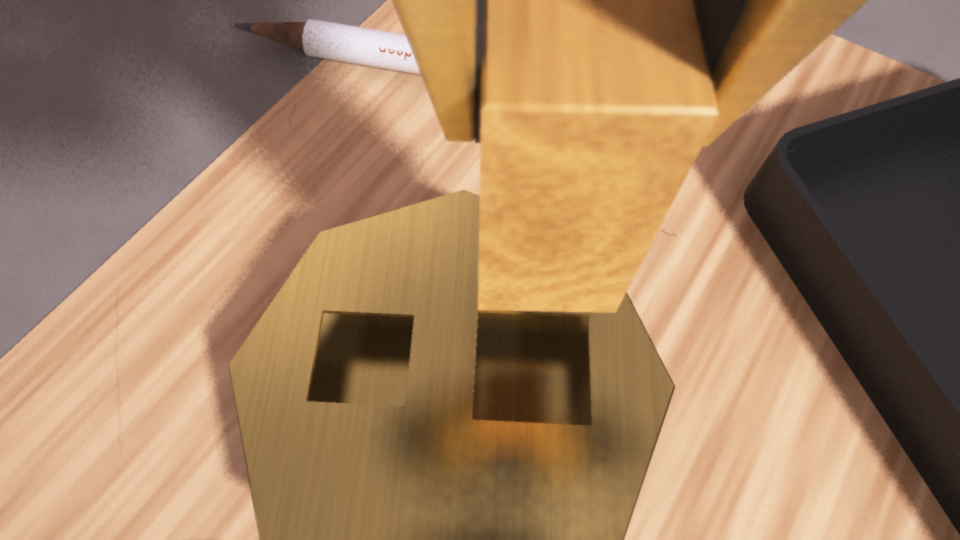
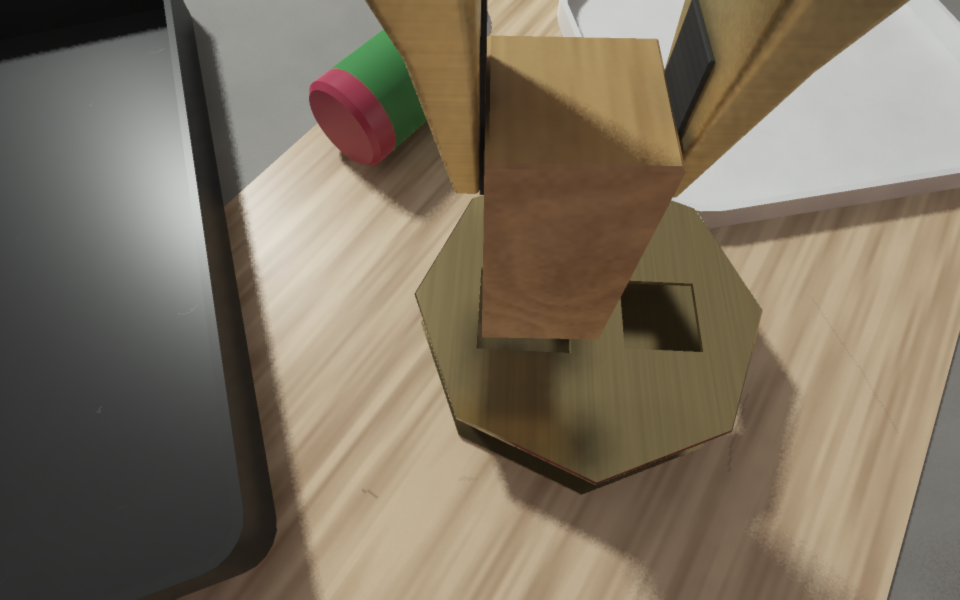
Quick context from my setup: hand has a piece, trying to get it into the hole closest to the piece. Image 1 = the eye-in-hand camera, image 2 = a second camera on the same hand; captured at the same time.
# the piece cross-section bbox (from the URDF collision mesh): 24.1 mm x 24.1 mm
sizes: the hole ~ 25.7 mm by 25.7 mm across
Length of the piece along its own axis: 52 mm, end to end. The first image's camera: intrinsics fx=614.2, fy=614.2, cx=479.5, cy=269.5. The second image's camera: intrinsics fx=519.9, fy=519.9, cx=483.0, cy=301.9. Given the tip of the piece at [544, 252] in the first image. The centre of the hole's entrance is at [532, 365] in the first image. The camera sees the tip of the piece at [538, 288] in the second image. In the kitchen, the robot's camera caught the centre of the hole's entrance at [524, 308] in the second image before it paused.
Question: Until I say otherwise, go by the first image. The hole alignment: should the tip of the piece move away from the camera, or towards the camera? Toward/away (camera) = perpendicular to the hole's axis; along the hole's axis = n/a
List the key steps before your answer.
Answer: The first image: tip at [544, 252], hole at [532, 365]
The second image: tip at [538, 288], hole at [524, 308]
Let g be the gap along the axis, d the offset away from the first image's camera, and s the offset to the right in the first image
s ≈ -2.9 mm
In the first image it looks 20.5 mm out along the axis: 0.33 g + 0.94 d + 0.03 s = 20.5
In the second image it looks 4.8 mm out along the axis: 0.45 g - 0.89 d + 0.06 s = 4.8
Solving: g = 32.1 mm, d = 10.6 mm
Final answer: towards

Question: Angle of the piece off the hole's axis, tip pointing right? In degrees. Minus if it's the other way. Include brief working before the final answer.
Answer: Tip at [544, 252]
50 mm back along its center line: [589, 38]
If it were straight, that would be at [589, 38]
The difference has a component of 0.0 px right
At about 8.92 px/mm, that's 0.0 / 8.92 = 0.0 mm
Its rear end leans asin(0.0 / 50) = 0° that way
Final answer: 0

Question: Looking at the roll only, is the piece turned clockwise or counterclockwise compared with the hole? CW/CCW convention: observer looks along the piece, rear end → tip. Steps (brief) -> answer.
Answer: Across its tip, its midline runs from [482, 251] to [606, 253]
Matched to the hole, that would run from [482, 249] to [606, 255]
So it's rolled about 2° counterclockwise
Final answer: counterclockwise

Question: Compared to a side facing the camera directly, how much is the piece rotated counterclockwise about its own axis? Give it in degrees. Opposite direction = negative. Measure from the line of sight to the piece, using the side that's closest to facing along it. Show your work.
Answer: Across its tip, its midline runs from [482, 251] to [606, 253]
Square to the camera, that would run from [483, 239] to [606, 265]
So it's rolled about 12° counterclockwise
Final answer: 12
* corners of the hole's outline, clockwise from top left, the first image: [478, 309], [588, 314], [592, 425], [472, 419]
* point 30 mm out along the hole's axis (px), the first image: [546, 312]
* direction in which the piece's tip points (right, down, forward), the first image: [-0.01, 0.46, 0.89]
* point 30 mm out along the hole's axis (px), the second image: [534, 250]
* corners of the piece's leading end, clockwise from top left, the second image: [486, 243], [586, 245], [595, 338], [484, 335]
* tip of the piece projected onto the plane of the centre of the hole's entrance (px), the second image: [526, 344]
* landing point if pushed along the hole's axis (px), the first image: [530, 319]

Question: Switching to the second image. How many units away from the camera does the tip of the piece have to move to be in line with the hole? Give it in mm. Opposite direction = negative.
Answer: 10.8

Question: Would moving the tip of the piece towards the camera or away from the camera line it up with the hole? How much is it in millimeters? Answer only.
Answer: away, 10.8 mm
